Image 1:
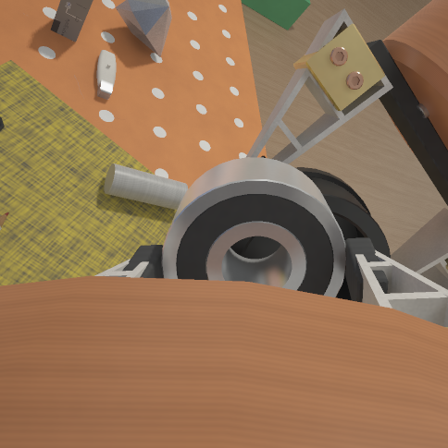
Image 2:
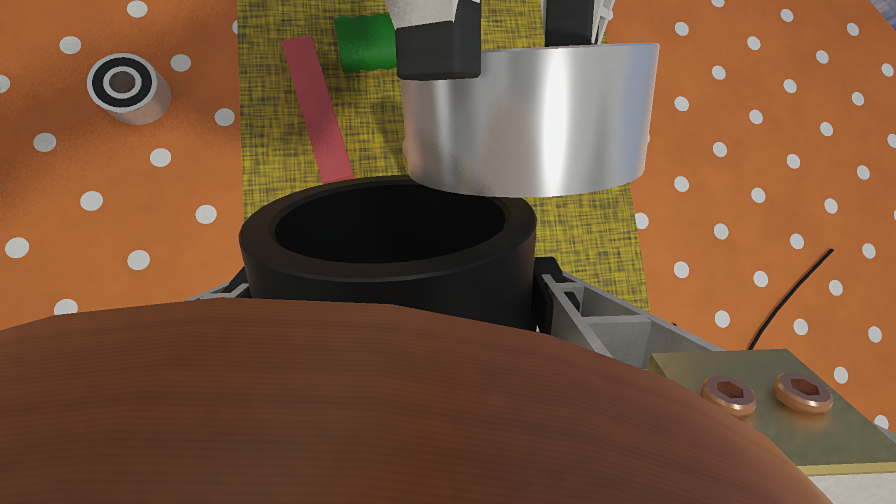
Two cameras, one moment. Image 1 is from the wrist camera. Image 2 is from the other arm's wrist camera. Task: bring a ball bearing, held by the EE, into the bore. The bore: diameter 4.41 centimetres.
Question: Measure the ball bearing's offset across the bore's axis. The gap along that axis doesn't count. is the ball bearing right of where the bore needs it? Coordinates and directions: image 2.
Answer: yes

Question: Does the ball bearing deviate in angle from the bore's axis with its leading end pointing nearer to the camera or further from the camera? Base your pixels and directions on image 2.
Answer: Nearer

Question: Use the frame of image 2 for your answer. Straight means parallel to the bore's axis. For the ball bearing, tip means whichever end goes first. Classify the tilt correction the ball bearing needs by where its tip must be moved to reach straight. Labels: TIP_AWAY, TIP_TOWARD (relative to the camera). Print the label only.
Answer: TIP_AWAY

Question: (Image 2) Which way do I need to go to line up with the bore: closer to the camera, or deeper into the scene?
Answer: Closer to the camera.

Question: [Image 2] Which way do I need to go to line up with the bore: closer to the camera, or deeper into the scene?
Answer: Closer to the camera.
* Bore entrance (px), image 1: (308, 276)
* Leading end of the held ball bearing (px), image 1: (255, 233)
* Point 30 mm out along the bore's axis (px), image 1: (325, 330)
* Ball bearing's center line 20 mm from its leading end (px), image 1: (257, 267)
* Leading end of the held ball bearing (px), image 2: (521, 164)
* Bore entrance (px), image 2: (392, 211)
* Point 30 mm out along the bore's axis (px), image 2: (380, 42)
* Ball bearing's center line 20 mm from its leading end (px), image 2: (523, 51)
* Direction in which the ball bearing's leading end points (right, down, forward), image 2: [0.05, 0.92, 0.39]
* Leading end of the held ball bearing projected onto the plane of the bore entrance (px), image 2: (519, 205)
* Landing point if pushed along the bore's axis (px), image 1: (254, 223)

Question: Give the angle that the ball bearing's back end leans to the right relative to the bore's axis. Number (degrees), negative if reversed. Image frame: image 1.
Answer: -1

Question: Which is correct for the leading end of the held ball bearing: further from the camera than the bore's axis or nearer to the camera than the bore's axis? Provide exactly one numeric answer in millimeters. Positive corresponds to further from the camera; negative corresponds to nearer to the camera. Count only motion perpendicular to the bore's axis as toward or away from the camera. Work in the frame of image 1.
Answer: -21.6

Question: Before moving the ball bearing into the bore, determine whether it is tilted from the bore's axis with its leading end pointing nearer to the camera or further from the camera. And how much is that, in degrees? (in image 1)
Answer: Nearer, 2°

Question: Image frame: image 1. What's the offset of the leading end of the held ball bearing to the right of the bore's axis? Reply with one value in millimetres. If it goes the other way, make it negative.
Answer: -13.0

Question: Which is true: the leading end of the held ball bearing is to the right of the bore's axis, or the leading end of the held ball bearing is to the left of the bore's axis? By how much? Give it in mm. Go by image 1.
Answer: Left, 13.0 mm
